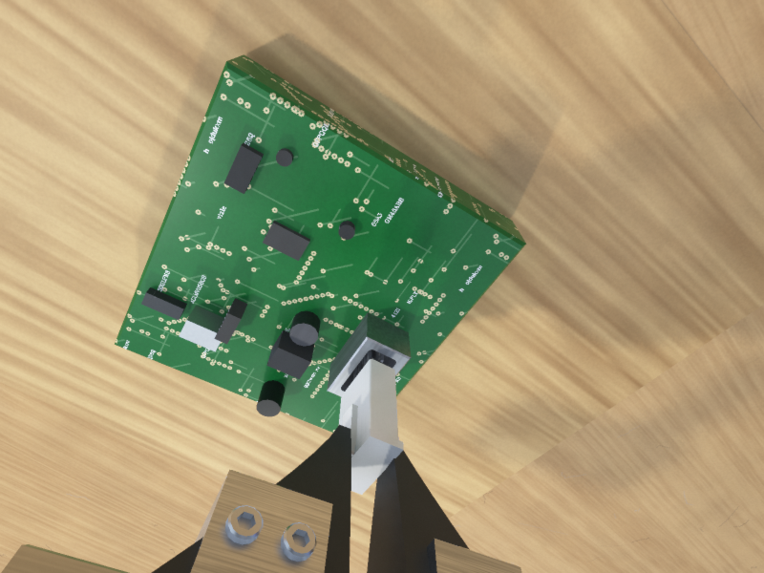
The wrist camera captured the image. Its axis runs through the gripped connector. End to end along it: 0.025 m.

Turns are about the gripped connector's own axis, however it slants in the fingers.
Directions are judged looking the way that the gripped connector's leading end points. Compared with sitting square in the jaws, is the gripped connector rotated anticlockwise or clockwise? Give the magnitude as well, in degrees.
Clockwise, 5 degrees
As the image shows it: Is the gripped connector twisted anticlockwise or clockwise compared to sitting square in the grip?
Clockwise
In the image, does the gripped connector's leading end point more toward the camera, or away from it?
Away
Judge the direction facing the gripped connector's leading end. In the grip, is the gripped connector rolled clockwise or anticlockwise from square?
Anticlockwise
